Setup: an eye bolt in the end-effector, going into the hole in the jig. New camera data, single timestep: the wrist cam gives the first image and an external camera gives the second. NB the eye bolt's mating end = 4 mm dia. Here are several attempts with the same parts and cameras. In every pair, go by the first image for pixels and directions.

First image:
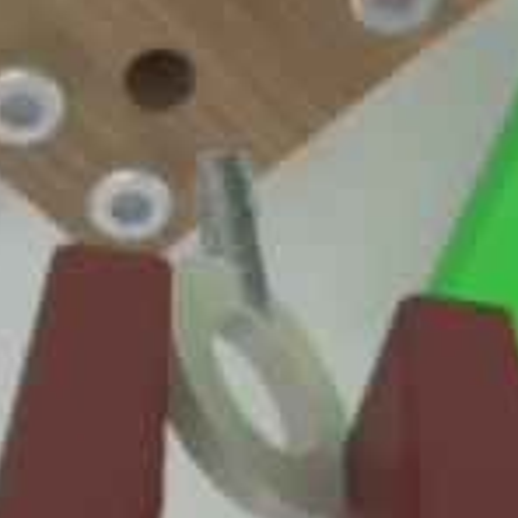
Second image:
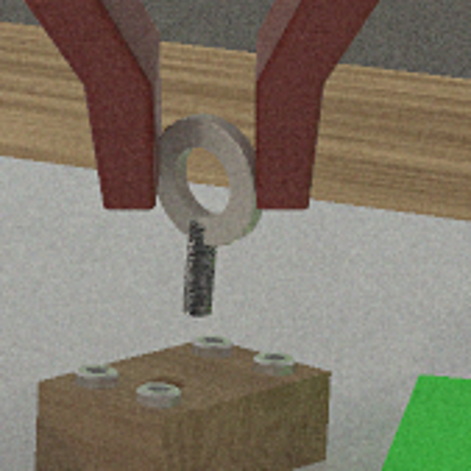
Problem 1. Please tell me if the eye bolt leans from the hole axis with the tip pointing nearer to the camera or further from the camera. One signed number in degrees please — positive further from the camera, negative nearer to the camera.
-11

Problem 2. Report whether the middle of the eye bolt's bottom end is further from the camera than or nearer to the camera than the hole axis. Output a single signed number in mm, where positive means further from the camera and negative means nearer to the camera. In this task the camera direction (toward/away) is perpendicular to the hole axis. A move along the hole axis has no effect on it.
+1.1

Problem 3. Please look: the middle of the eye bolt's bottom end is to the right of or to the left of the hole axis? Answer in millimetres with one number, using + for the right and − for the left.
+3.3

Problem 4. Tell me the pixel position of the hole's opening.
(160, 83)

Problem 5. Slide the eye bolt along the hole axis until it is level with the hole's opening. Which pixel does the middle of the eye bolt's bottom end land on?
(209, 90)

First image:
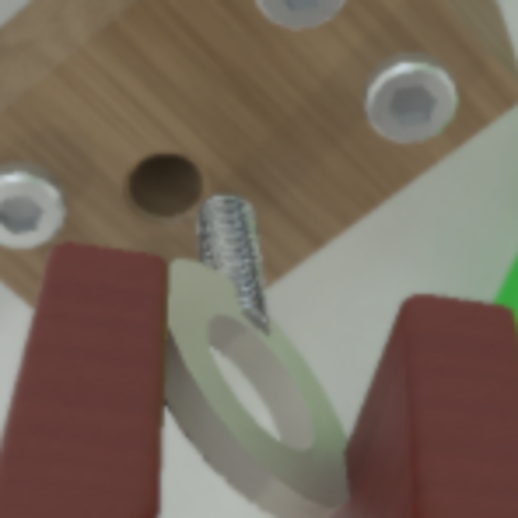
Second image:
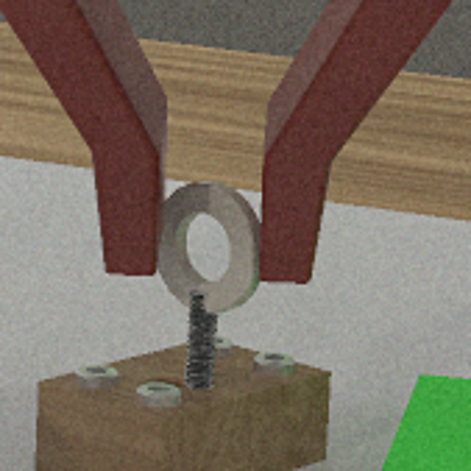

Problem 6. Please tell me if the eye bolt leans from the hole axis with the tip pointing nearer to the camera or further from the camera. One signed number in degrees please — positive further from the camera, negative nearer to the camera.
0

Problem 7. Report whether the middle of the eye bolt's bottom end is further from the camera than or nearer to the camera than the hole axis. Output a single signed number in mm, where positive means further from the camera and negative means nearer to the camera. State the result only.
+2.4

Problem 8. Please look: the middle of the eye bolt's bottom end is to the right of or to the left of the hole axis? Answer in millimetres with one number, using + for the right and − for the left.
+3.7

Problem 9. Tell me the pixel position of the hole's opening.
(166, 188)

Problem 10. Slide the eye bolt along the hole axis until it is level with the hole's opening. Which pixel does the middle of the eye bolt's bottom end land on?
(225, 216)
